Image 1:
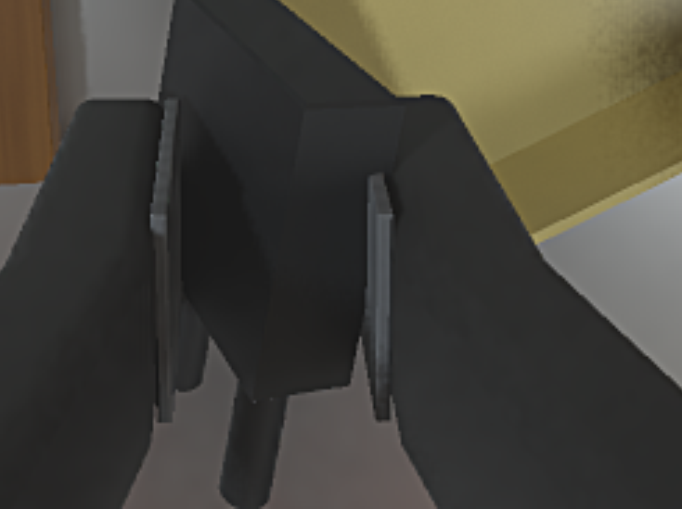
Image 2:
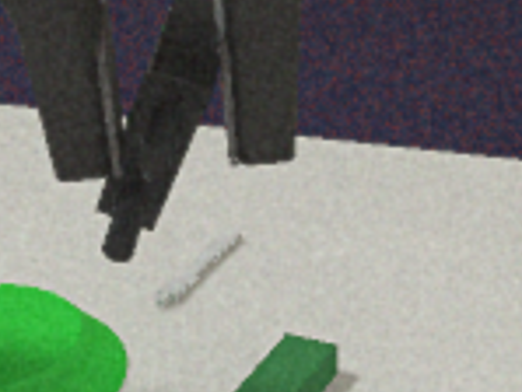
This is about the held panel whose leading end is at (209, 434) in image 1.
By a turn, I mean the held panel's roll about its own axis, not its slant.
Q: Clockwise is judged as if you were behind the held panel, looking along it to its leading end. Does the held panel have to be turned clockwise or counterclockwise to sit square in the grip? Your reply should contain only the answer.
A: Clockwise
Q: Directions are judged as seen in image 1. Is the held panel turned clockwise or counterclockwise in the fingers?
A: Counterclockwise
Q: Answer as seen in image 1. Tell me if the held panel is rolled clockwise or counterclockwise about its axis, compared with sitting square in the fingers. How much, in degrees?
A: 24 degrees counterclockwise
